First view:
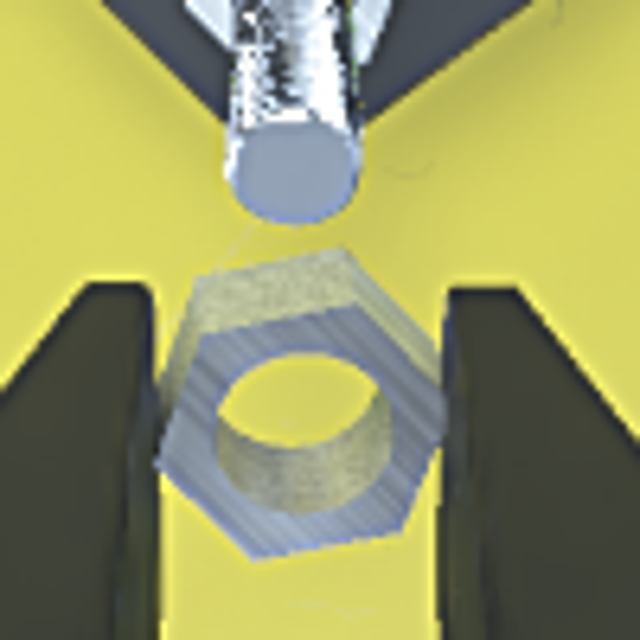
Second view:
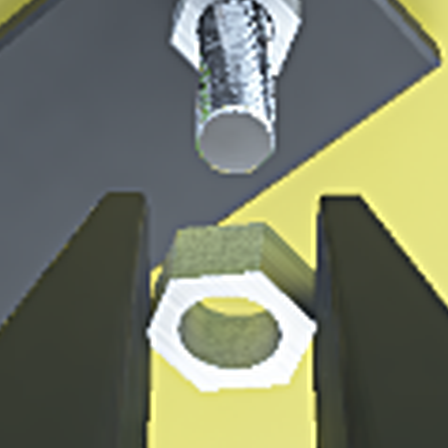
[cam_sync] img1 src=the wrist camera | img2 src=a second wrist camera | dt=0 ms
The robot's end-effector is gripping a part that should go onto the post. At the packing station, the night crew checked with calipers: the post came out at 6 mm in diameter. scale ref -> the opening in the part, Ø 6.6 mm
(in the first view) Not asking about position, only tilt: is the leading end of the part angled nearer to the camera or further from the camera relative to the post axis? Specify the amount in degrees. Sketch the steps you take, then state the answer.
If it were straight, the part would be seen about 34° from end-on
It's seen about 28° from end-on
Its rear end leans 34 - 28 = 6° nearer to the camera, so its leading end points further from the camera
Final answer: Further, 6°
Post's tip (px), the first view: (294,172)
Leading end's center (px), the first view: (293,370)
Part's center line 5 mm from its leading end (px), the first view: (303,434)
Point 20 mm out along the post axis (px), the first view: (293,442)
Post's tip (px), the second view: (235,141)
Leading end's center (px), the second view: (235,278)
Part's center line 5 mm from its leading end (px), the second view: (229,332)
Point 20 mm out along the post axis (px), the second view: (235,302)
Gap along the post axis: 16.4 mm
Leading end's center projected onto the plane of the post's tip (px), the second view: (235,150)
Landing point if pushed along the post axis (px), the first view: (294,157)

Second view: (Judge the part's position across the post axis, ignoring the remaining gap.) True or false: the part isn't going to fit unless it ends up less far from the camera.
True
